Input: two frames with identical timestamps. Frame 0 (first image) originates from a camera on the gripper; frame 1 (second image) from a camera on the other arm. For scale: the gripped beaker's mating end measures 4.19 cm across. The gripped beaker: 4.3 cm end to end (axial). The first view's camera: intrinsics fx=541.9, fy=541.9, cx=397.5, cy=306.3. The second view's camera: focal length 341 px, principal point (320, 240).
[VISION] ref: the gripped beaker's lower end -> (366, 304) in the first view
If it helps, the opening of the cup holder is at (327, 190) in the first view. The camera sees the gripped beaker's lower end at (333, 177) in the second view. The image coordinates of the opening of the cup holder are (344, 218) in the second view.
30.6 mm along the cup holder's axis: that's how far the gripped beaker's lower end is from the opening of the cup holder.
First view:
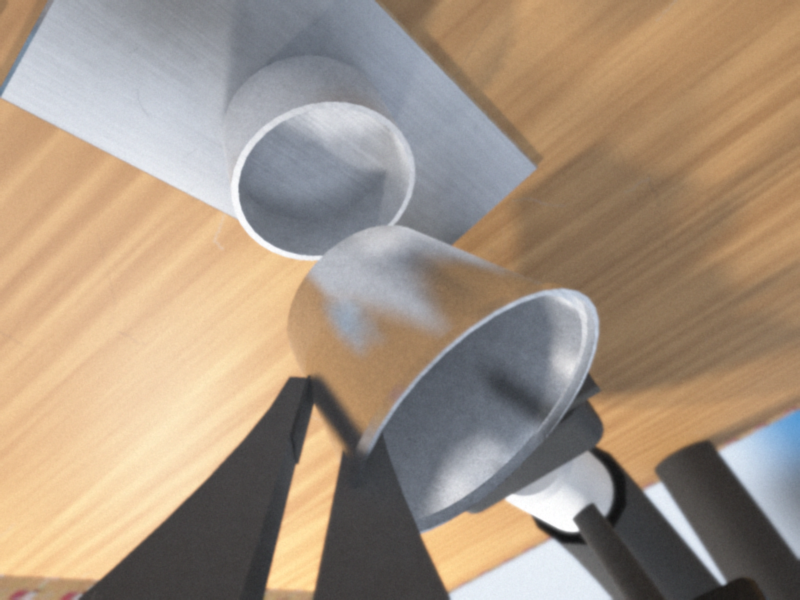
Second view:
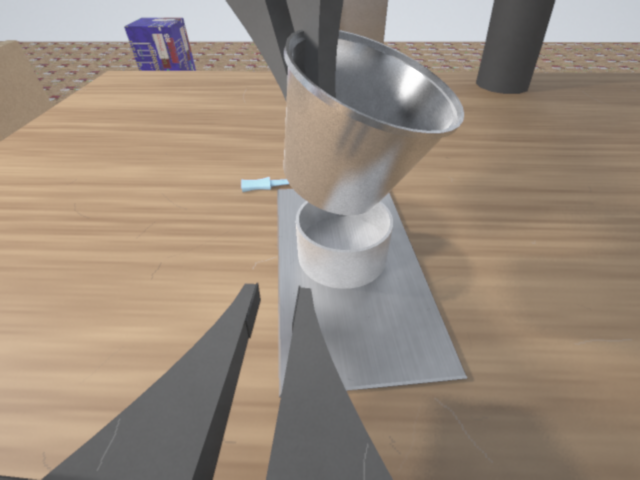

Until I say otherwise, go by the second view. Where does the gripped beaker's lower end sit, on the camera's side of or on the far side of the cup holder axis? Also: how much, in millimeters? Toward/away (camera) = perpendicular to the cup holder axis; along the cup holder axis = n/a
Camera's side, 11.2 mm
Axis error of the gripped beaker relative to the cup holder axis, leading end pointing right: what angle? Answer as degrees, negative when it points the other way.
-18
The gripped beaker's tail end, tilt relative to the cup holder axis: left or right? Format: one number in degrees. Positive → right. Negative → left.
18
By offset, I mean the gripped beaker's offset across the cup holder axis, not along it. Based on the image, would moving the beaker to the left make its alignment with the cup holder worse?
Yes
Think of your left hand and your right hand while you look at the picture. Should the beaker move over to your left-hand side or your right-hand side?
It should move over to the right-hand side.
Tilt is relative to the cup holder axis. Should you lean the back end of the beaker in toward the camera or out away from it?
away
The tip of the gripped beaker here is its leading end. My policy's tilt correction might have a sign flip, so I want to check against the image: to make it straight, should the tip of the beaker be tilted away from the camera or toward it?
The tip should be tilted toward the camera.
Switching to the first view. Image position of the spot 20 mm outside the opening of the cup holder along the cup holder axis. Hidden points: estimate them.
(345, 239)
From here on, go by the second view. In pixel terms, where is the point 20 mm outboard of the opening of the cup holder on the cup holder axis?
(345, 183)
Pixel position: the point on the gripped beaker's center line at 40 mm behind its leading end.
(374, 84)
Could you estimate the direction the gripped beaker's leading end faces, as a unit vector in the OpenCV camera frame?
[-0.30, 0.62, 0.72]
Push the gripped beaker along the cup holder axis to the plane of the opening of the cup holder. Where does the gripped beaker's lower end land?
(332, 232)
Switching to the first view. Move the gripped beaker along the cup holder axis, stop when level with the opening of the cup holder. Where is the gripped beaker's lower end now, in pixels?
(338, 225)
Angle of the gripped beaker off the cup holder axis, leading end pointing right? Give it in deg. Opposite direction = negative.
-19
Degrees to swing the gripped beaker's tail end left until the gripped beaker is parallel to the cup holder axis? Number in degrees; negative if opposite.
19
